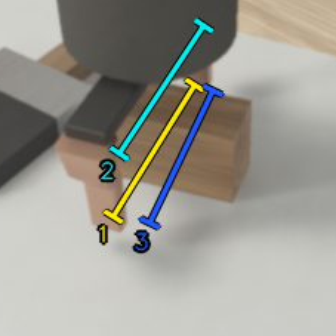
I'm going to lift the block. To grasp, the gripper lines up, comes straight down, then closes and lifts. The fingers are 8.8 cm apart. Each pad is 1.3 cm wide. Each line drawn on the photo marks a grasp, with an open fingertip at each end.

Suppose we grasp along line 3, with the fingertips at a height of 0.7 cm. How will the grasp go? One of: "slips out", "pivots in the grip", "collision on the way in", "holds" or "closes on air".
holds
